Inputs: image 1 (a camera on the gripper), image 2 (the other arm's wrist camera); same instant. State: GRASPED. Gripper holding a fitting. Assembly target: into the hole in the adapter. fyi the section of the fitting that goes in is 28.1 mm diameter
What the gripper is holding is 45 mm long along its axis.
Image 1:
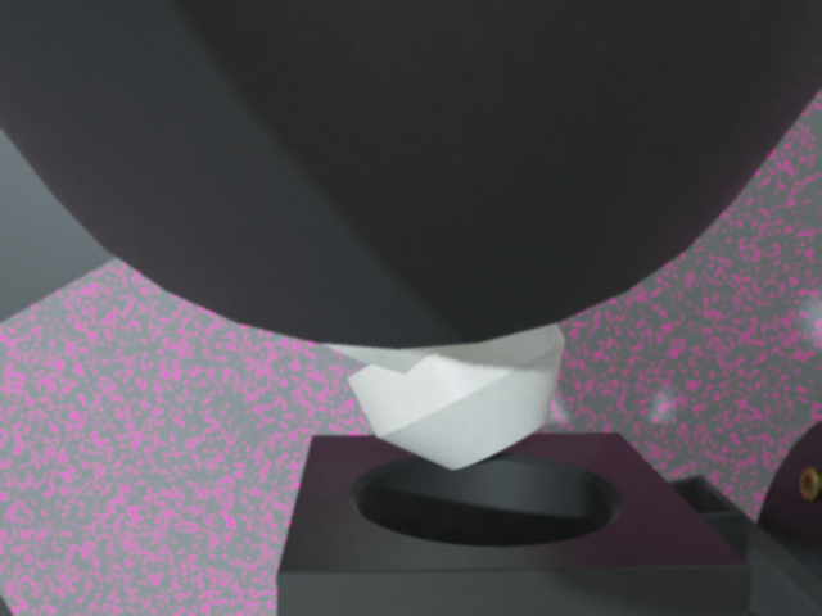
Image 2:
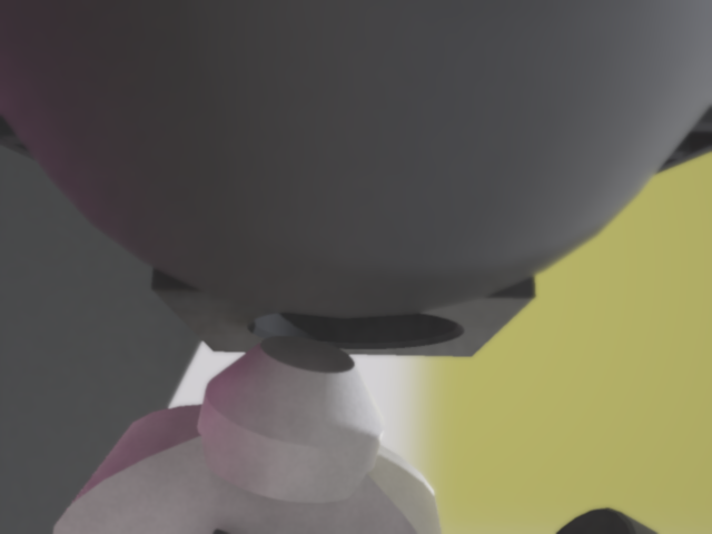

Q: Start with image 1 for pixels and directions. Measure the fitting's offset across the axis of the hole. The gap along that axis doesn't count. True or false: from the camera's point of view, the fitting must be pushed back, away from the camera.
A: False

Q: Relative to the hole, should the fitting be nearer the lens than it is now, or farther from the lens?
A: Nearer

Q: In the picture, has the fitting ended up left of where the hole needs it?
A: No

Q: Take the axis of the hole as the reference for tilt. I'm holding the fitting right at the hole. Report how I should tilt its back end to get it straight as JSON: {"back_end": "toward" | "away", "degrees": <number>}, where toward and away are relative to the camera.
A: {"back_end": "toward", "degrees": 9}

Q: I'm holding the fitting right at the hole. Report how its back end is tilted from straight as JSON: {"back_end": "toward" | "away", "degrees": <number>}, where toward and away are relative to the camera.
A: {"back_end": "away", "degrees": 9}

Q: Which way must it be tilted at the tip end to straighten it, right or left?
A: left

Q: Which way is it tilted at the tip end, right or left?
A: right
